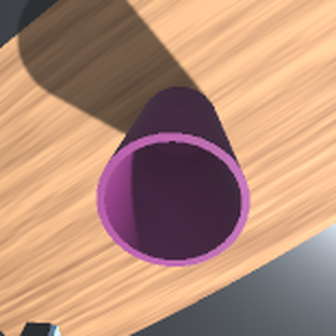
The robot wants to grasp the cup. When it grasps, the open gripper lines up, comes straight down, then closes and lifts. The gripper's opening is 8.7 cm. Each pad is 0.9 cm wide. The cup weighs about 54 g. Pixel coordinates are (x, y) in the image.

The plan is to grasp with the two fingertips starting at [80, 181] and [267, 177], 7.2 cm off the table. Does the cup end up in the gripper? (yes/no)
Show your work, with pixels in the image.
Way in: clear.
The fingers overlap it by 2.3 cm from their tips.
Width at the pads: 6.3 cm
Once gripped, the pads press on it head-on.
Weight: about 54 g
Center of mass: [176, 156], 0.2 cm horizontally from the middle of where it's gripped
The pads can hold that.
Answer: yes
